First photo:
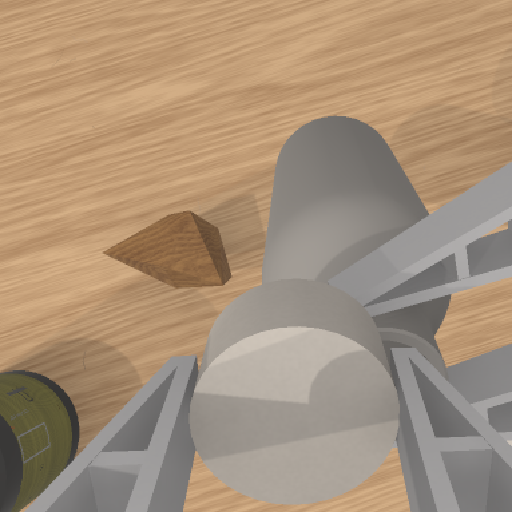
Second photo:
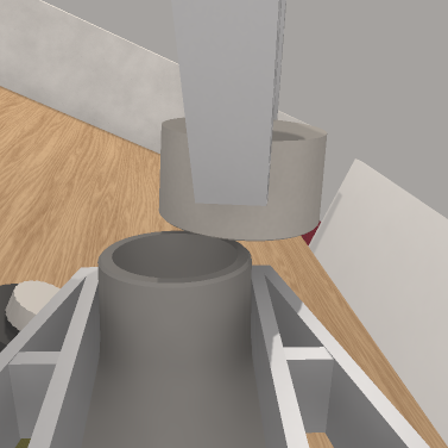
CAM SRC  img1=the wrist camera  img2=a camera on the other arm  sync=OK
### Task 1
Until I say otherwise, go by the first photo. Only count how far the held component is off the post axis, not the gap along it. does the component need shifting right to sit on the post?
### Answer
yes
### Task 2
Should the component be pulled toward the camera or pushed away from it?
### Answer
pushed
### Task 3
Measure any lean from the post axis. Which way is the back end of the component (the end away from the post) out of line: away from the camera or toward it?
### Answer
Toward it
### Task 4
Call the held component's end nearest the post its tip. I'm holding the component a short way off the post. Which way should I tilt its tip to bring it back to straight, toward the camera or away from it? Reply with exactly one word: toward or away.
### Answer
toward
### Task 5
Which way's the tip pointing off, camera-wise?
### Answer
Away from the camera.
